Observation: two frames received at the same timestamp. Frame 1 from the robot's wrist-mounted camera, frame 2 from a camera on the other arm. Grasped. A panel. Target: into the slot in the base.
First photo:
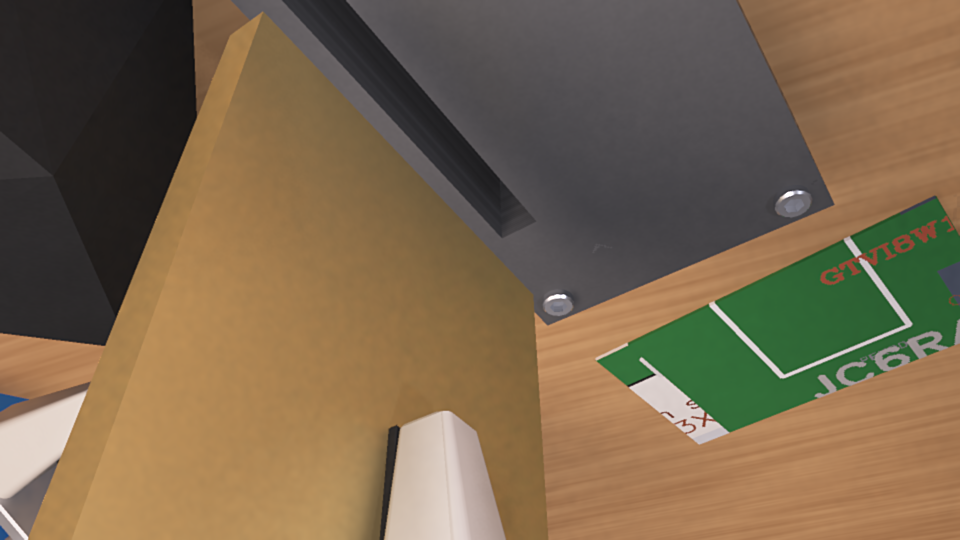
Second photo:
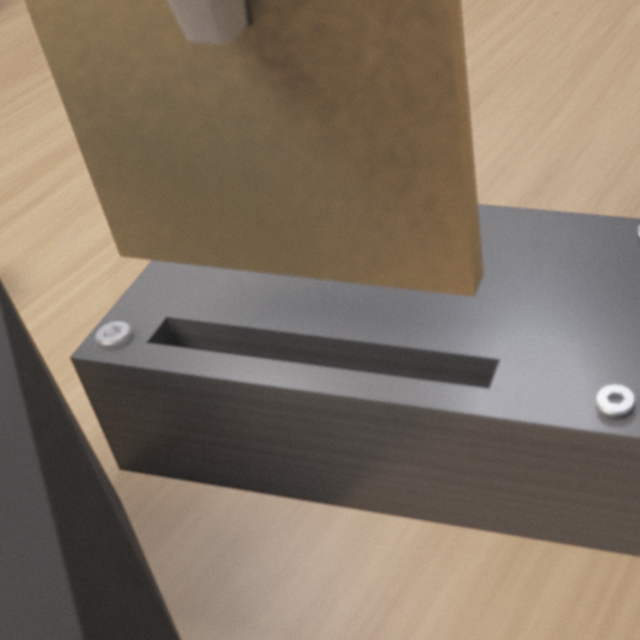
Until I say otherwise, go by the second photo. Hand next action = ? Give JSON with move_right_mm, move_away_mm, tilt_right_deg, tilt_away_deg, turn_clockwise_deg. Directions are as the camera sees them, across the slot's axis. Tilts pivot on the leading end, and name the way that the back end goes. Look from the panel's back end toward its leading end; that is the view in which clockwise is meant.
{"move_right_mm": 0.4, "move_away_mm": -0.2, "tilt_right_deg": 0, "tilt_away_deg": 0, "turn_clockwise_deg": 0}
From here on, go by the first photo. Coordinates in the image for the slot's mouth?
(413, 111)
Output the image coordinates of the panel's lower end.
(404, 183)
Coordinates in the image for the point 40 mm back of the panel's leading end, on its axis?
(379, 445)
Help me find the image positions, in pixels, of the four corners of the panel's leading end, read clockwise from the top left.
(230, 34), (263, 10), (533, 293), (504, 306)
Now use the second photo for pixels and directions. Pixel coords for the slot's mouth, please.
(318, 350)
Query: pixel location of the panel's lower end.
(296, 266)
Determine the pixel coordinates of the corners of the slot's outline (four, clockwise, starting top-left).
(166, 316), (500, 358), (489, 389), (145, 343)
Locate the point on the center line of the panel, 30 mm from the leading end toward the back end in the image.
(254, 84)
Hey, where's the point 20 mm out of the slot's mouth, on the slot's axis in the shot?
(295, 250)
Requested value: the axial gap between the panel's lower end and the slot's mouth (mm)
17 mm
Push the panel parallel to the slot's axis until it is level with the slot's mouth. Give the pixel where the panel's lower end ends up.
(316, 350)
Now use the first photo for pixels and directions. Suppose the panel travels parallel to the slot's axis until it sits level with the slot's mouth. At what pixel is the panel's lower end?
(411, 109)
